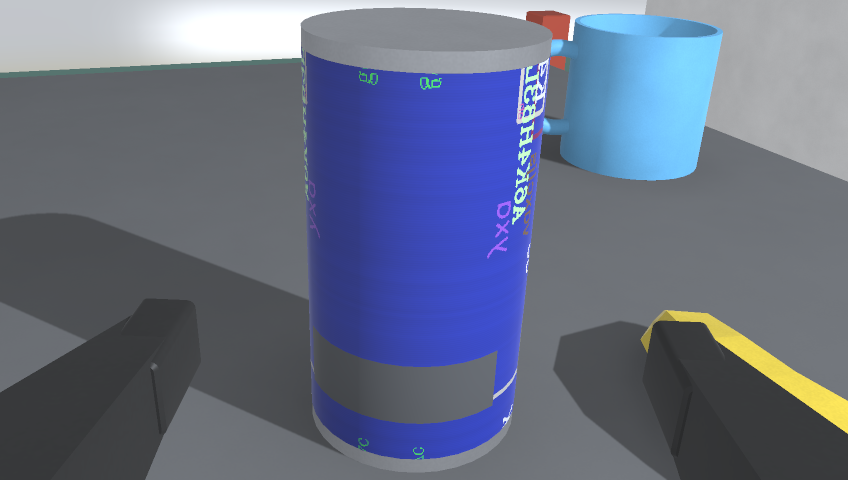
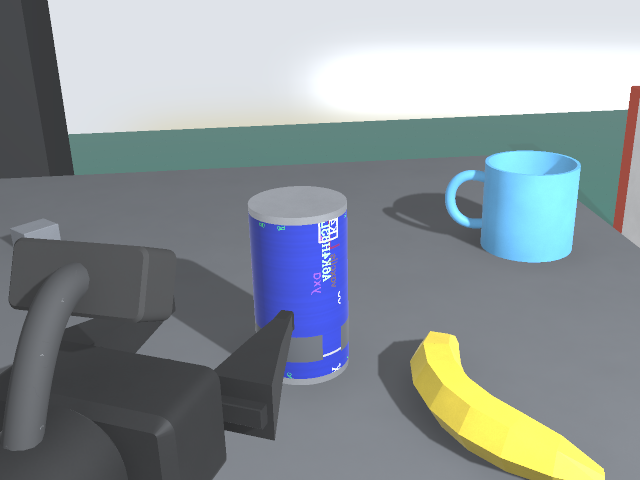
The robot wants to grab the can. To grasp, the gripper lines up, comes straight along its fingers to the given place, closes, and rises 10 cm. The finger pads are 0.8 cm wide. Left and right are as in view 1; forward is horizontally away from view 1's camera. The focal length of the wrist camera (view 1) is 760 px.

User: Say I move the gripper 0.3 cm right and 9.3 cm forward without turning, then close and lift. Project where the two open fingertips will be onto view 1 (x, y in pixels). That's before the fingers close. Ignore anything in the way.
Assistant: [308, 137] and [560, 147]

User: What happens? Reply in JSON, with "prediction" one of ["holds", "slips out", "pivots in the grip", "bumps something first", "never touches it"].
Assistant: {"prediction": "slips out"}
